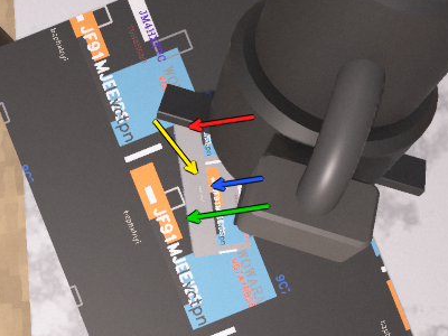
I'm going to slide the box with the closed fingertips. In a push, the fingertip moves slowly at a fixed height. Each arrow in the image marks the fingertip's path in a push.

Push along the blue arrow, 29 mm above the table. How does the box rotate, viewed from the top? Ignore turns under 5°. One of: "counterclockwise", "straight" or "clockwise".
straight
